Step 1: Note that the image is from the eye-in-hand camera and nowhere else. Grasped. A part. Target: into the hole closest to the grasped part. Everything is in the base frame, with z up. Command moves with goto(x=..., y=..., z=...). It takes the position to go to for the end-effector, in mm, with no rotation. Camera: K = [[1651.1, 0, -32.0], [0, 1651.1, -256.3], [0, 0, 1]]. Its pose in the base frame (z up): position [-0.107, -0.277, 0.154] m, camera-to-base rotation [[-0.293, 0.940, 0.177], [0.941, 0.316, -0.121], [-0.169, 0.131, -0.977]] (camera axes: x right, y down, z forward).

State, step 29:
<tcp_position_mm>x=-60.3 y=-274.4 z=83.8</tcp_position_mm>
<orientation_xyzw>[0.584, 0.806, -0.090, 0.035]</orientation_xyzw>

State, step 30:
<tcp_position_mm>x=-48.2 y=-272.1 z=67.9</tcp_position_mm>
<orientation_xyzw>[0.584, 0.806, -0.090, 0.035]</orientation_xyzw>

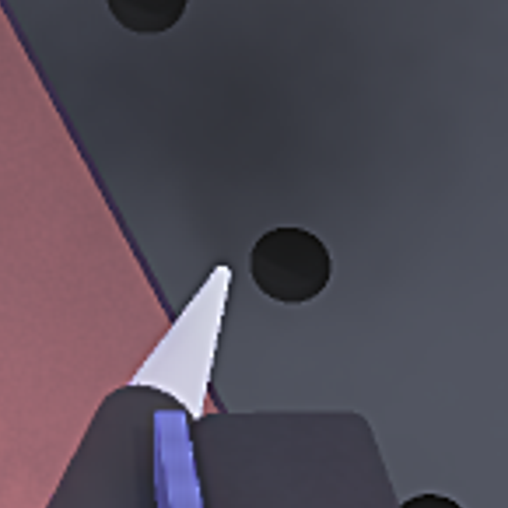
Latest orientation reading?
[0.584, 0.806, -0.090, 0.035]
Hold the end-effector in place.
goto(x=-48.2, y=-272.1, z=67.9)
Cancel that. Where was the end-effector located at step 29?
x=-60.3 y=-274.4 z=83.8
